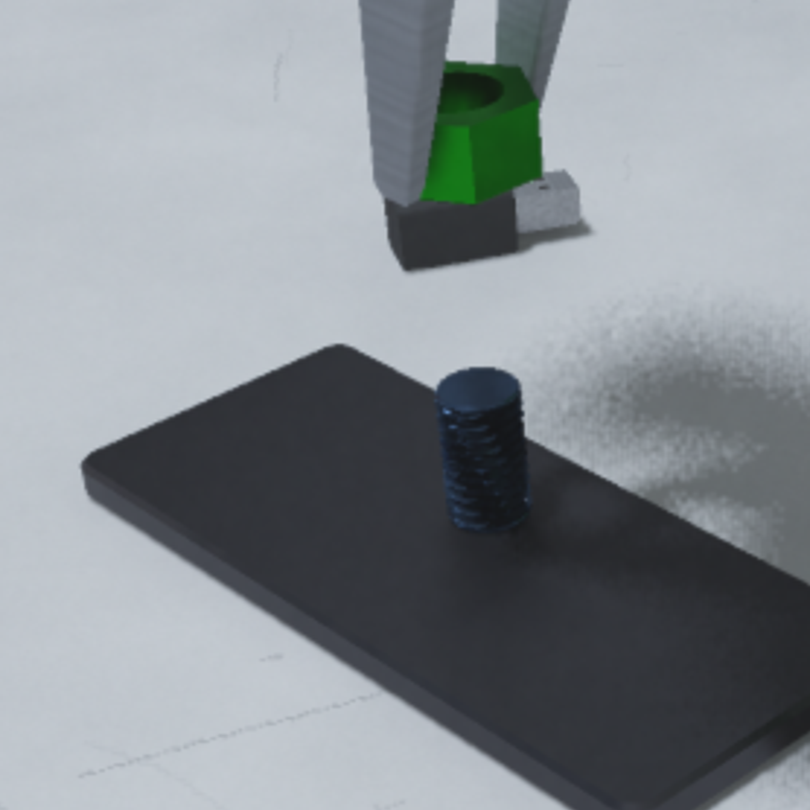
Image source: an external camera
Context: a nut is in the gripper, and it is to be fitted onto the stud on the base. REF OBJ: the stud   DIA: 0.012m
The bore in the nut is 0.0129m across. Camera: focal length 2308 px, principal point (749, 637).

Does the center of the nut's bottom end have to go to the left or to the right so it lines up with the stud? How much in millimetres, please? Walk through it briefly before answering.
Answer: Leading end at (459, 169), stud at (477, 386)
Gap along the axis ≈ 32.6 mm
Pushed straight on, it lands at (481, 397)
Its miss has a component of 3.3 px to the right
Scale that way ≈ 7.52 px/mm
Offset = 3.3 / 7.52 = 0.4 mm
Answer: Left, 0.4 mm

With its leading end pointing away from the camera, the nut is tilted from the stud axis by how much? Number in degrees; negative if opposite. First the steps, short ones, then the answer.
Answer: Leading end at (459, 169)
10 mm back along its center line: (452, 93)
If it were straight, that would be at (452, 93)
The difference has a component of 0.0 px further from the camera
At about 3.18 px/mm, that's 0.0 / 3.18 = 0.0 mm
Its tail end leans asin(0.0 / 10) = 0° that way
Answer: 0

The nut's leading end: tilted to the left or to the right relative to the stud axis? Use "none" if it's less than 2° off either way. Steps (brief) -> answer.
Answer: Leading end at (459, 169)
10 mm back along its center line: (452, 93)
If it were straight, that would be at (452, 93)
The difference has a component of 0.0 px to the right
At about 8.22 px/mm, that's 0.0 / 8.22 = 0.0 mm
Its tail end leans asin(0.0 / 10) = 0° that way
Answer: none
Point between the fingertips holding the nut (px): (458, 158)
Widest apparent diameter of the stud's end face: 86 px
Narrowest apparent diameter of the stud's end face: 42 px
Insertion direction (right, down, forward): [0.02, 0.81, 0.59]
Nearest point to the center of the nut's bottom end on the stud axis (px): (455, 160)
